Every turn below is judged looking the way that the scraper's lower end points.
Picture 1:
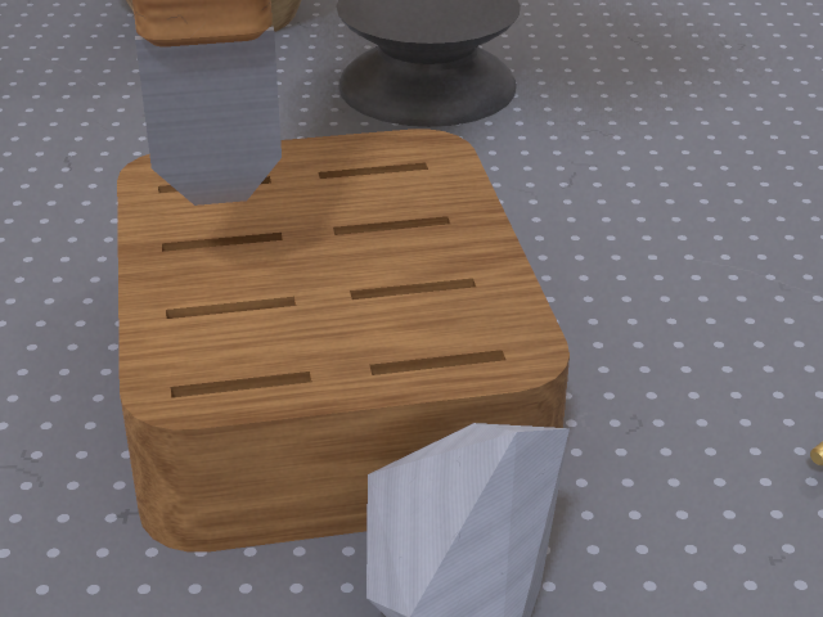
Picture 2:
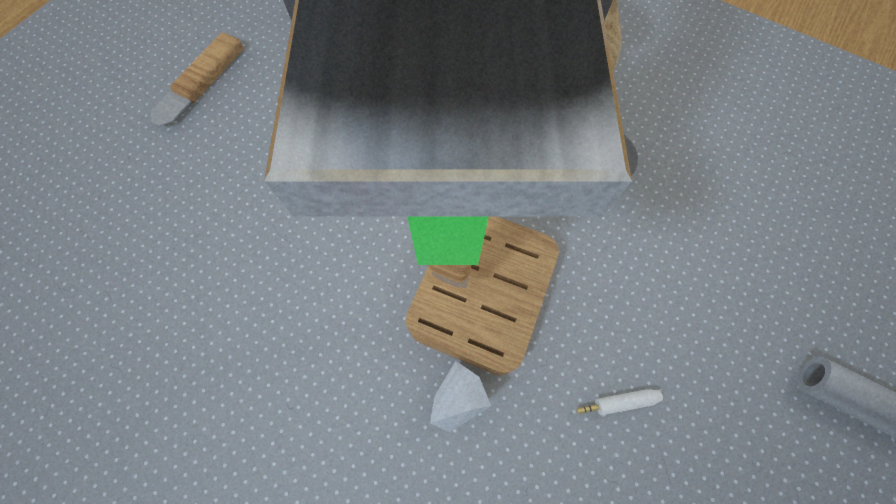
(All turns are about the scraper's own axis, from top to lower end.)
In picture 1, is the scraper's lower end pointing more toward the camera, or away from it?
away

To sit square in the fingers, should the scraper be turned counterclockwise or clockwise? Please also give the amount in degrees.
counterclockwise, 22 deg

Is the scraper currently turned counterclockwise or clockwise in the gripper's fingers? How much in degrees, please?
clockwise, 22 deg
